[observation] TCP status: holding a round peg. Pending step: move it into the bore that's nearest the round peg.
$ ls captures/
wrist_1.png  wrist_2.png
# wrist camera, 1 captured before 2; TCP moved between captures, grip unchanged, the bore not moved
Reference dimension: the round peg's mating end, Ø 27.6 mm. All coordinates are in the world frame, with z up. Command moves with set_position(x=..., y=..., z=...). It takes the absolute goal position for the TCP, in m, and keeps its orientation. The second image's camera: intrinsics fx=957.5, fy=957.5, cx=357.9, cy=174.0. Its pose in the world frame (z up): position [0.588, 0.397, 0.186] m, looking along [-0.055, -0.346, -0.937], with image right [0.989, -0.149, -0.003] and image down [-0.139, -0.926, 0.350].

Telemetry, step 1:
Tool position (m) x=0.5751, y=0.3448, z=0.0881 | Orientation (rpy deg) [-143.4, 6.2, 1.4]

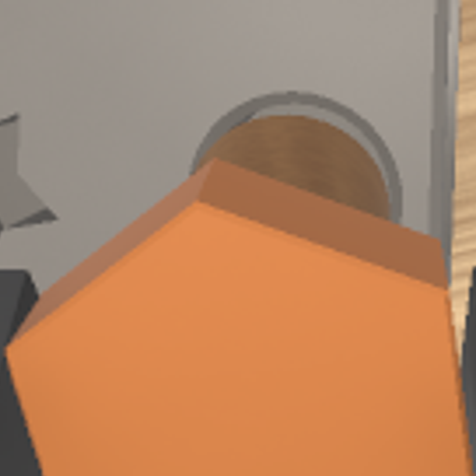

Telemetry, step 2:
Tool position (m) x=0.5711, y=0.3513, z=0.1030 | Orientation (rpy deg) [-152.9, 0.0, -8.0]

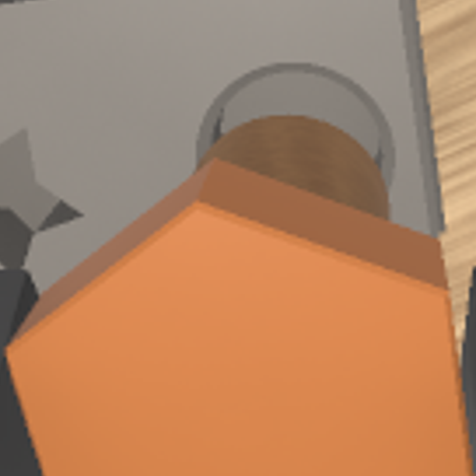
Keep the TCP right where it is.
set_position(x=0.5711, y=0.3513, z=0.1030)

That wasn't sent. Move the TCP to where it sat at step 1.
set_position(x=0.5751, y=0.3448, z=0.0881)
